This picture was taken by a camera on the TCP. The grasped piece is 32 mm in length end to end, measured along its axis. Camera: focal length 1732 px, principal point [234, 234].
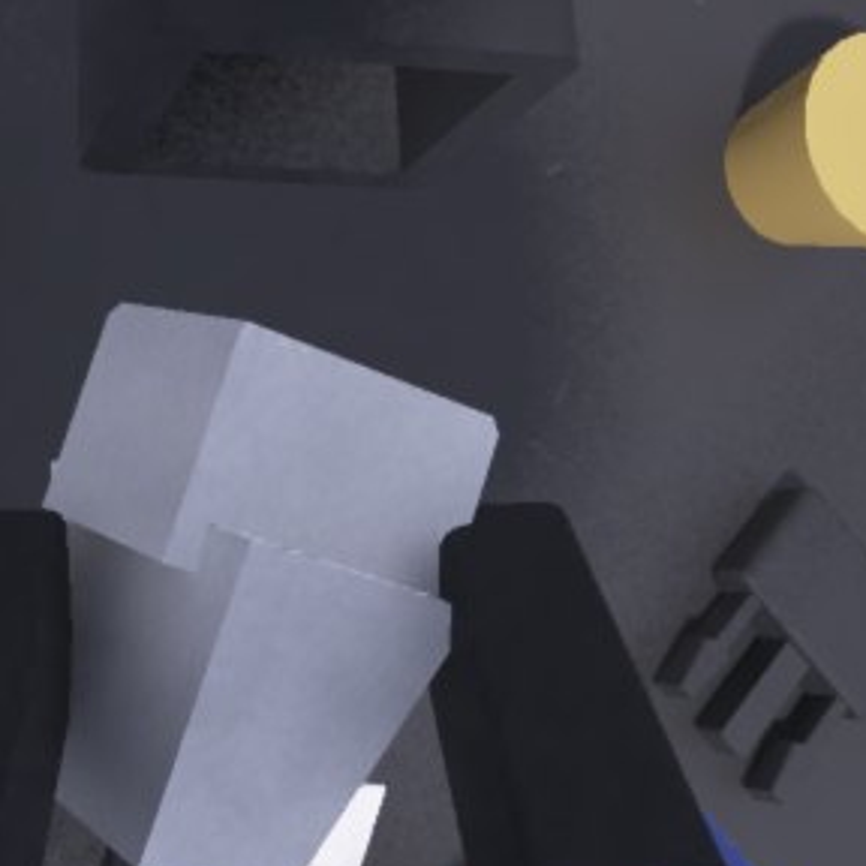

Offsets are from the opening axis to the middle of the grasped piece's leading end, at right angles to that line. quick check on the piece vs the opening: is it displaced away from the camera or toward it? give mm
away from the camera, 4.2 mm
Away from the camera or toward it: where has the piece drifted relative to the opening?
Away from it
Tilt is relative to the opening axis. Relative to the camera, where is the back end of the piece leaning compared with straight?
Away from the camera
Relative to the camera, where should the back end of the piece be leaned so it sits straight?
Toward the camera
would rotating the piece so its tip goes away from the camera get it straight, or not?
yes
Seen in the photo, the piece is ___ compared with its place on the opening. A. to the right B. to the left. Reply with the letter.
B
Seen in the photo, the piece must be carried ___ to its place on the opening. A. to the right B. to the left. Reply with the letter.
A
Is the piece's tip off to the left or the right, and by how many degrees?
The right, 21°
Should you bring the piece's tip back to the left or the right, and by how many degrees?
The left, 21°
